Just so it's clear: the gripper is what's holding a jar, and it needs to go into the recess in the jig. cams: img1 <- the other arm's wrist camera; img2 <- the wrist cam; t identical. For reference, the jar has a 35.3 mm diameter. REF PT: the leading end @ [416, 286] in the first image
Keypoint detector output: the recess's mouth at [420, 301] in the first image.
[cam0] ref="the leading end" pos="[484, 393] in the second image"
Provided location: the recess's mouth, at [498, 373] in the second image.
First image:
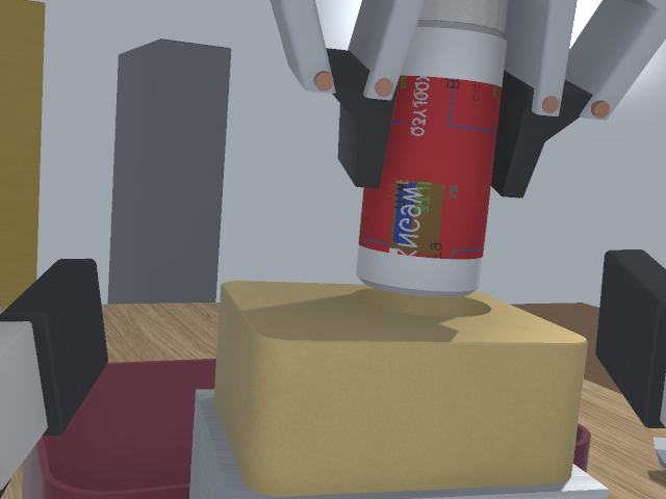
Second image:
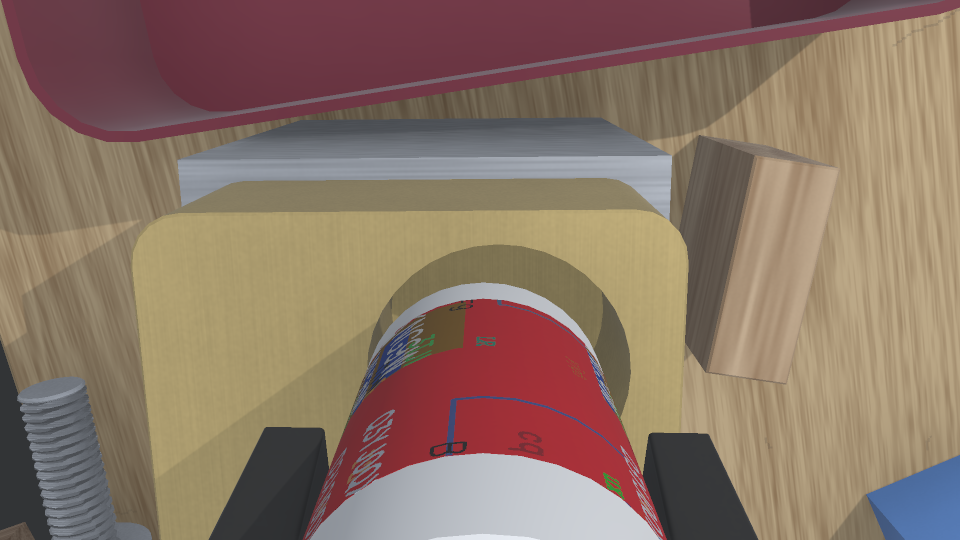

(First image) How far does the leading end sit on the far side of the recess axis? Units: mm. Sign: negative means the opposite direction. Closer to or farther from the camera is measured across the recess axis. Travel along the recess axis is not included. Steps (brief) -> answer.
The first image: leading end at [416, 286], recess at [420, 301]
The second image: leading end at [484, 393], recess at [498, 373]
Let g be the gap along the axis, d the offset away from the first image's camera, and s the offset to the right in the first image
s ≈ -1.5 mm
In the first image it looks 4.2 mm out along the axis: 0.98 g + 0.18 d = 4.2
In the second image it looks 2.9 mm out along the axis: 0.35 g - 0.86 d + 0.38 s = 2.9
Solving: g = 4.7 mm, d = -2.1 mm
Answer: -2.1
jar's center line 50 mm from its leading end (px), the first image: [434, 110]
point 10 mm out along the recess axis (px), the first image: [423, 267]
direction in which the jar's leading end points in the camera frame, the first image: [-0.09, 0.99, 0.13]
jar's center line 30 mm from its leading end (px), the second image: [484, 489]
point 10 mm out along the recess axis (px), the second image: [499, 397]
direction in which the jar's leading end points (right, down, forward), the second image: [0.00, -0.24, 0.97]
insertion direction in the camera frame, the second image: [0.01, -0.24, 0.97]
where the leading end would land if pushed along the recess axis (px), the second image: [484, 382]
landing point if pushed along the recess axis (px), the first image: [415, 302]
